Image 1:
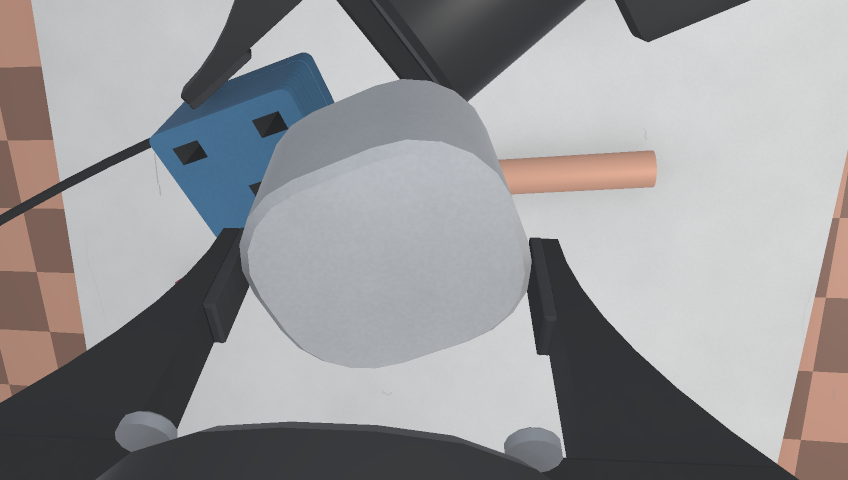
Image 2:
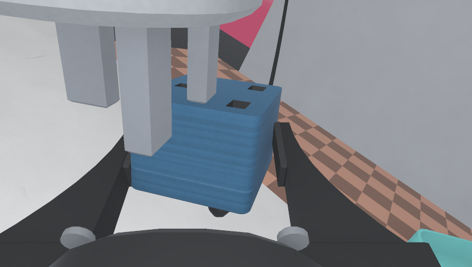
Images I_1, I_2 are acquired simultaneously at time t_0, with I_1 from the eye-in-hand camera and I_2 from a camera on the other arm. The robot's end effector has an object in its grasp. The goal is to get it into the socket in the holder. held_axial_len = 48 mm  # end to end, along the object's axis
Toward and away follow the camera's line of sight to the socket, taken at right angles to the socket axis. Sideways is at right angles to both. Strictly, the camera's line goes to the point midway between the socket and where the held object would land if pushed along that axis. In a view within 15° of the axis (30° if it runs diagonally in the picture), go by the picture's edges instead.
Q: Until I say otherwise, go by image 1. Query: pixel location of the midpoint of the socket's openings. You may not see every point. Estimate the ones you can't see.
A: [250, 172]
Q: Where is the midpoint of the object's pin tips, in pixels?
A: [388, 149]
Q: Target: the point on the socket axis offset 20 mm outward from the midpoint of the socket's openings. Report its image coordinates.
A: [224, 218]
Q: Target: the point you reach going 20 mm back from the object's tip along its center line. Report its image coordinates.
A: [389, 191]
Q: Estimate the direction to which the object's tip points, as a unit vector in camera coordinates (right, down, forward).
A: [-0.05, -0.55, 0.83]
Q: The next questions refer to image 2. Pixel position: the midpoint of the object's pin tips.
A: [131, 109]
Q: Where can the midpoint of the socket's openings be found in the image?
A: [216, 90]
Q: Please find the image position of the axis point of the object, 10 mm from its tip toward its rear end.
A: [127, 53]
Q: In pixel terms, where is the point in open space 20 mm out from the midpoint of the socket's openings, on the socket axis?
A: [221, 14]
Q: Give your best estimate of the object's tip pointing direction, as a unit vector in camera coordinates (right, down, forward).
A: [-0.08, 0.89, 0.44]
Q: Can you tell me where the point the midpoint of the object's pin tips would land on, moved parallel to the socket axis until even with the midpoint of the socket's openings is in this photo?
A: [131, 122]
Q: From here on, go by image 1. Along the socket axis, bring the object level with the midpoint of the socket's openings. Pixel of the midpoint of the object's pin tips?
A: [389, 145]
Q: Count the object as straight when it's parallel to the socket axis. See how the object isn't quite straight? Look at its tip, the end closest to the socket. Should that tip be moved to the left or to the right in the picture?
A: Right
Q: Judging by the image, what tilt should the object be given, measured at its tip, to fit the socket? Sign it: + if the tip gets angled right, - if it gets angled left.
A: 4°
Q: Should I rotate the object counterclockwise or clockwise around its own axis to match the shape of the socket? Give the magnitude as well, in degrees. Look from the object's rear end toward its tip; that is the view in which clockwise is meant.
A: 1° clockwise
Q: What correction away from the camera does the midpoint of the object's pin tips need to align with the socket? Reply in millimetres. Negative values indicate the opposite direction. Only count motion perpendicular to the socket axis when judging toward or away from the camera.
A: 21.7
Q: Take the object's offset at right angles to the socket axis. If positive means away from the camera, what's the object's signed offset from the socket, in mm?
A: -21.7 mm
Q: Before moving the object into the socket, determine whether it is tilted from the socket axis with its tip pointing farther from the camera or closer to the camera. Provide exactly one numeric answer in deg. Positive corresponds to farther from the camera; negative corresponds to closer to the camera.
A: 5
